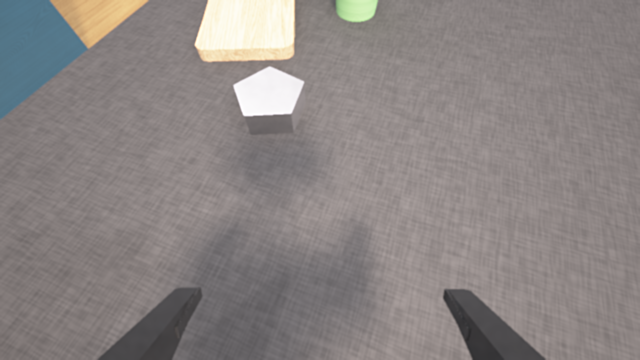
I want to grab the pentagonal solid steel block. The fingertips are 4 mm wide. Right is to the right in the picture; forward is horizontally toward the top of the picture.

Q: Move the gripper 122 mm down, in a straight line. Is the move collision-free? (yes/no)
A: no

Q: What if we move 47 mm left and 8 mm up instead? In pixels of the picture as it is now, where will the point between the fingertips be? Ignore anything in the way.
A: [166, 288]

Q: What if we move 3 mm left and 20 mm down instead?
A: [313, 300]

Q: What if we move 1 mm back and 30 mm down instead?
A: [322, 304]

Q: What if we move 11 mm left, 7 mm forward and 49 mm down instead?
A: [299, 291]

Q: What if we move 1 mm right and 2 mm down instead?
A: [323, 293]

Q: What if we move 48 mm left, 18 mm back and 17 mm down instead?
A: [182, 354]

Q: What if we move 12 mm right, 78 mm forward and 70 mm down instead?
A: [338, 185]
